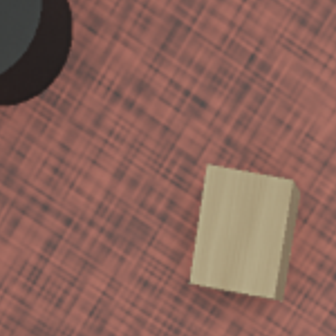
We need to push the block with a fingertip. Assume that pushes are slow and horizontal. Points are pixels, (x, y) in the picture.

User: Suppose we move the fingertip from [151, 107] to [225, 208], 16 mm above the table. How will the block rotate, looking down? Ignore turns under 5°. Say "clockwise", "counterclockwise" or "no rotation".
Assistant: clockwise
